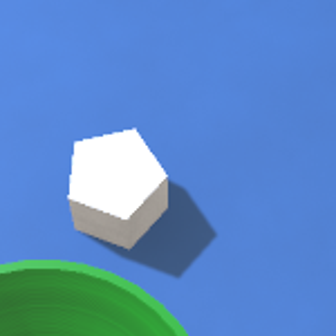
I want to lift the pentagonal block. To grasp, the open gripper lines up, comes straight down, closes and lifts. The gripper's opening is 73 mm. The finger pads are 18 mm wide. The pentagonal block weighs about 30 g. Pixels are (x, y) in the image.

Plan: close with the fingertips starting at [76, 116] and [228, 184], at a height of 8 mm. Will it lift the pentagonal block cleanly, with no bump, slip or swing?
No
